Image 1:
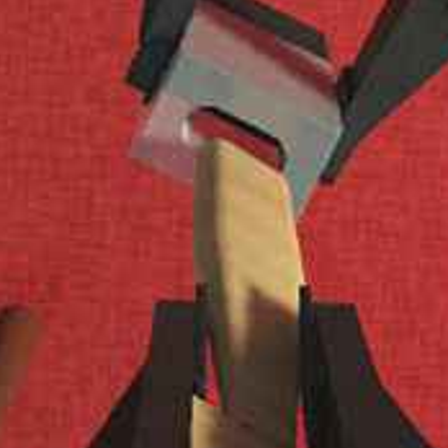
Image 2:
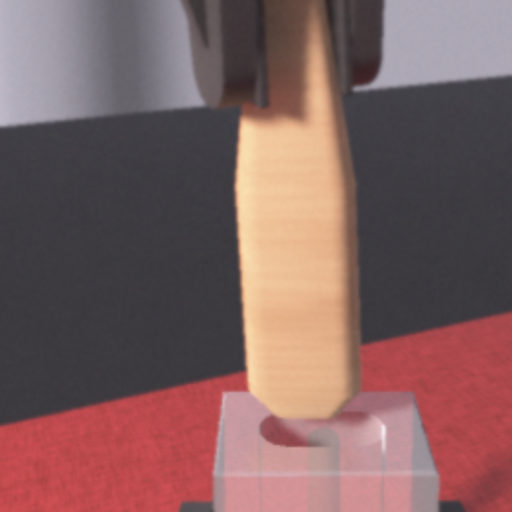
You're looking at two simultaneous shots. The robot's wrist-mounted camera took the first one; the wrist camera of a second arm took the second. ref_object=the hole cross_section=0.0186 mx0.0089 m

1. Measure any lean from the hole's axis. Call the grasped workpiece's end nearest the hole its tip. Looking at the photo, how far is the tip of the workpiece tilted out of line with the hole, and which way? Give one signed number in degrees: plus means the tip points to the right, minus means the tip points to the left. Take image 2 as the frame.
2°
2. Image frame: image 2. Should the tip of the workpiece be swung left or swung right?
It should be swung left.
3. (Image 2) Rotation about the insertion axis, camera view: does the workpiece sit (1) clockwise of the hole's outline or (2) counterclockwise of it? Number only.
1
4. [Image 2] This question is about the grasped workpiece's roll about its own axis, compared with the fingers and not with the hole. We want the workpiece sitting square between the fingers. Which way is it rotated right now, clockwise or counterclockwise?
Right now it's rotated clockwise, by 31°.
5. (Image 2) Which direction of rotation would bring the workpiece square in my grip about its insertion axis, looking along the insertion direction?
Counterclockwise
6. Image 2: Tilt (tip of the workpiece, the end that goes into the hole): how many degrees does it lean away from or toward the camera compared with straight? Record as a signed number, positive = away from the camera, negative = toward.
2°
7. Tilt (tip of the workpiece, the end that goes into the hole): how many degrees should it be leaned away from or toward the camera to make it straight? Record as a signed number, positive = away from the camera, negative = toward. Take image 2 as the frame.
-2°
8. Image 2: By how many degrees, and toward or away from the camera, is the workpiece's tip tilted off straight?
2 degrees, away from the camera.
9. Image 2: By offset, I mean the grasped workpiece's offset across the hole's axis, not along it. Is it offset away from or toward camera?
Away
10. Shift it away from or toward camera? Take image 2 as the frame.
Toward
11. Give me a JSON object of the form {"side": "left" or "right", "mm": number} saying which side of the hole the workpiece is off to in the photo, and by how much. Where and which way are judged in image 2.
{"side": "left", "mm": 2.4}
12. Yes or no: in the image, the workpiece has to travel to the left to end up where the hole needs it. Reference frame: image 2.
No
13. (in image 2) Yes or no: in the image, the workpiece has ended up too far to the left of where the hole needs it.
Yes
